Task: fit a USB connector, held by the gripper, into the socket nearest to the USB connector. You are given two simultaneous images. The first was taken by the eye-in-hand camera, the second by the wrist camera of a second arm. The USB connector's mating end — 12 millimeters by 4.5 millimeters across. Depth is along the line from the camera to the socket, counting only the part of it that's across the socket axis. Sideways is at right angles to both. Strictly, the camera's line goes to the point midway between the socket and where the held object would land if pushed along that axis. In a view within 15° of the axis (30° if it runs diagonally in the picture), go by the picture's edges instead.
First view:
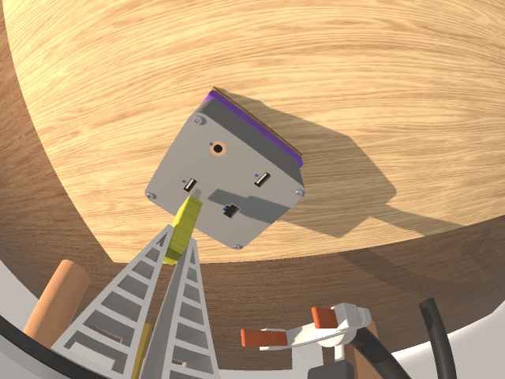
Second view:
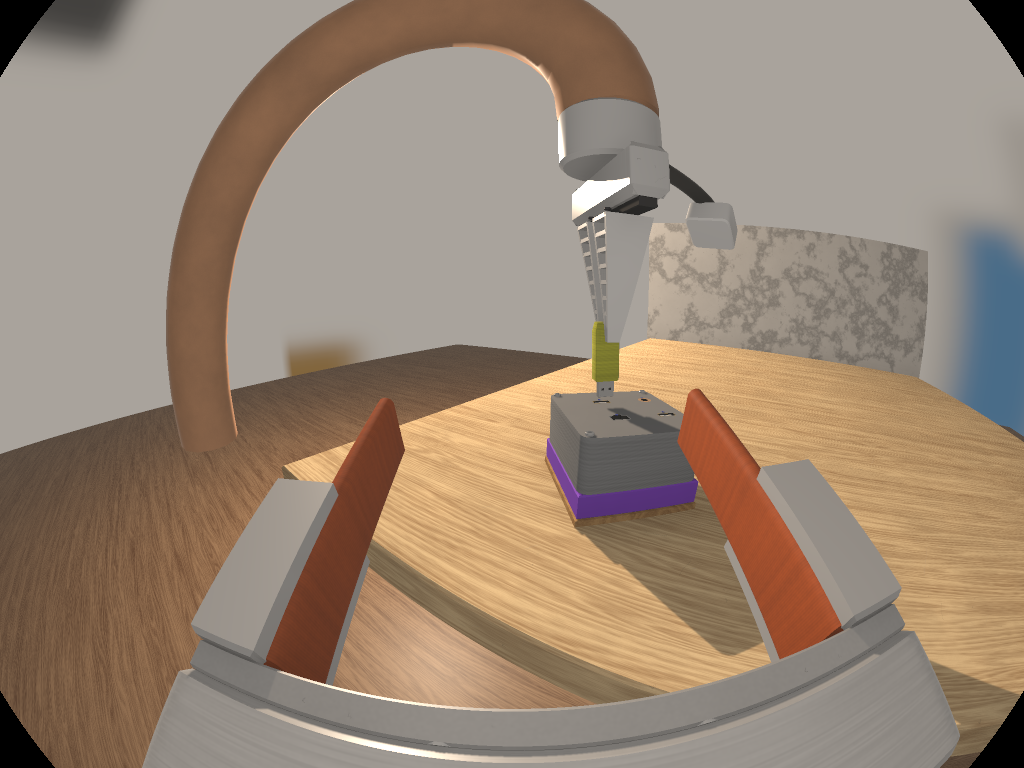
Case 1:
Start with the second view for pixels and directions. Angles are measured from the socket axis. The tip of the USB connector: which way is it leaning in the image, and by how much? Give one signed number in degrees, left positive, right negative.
-2°
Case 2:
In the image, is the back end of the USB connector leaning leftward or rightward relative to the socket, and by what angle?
Leftward, 2°
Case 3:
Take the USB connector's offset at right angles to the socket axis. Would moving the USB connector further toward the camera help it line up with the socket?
No
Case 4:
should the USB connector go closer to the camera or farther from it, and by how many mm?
farther from the camera, 5.6 mm
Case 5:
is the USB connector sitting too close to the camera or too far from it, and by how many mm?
too close to the camera, 5.6 mm
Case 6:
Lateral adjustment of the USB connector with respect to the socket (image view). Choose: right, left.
Left
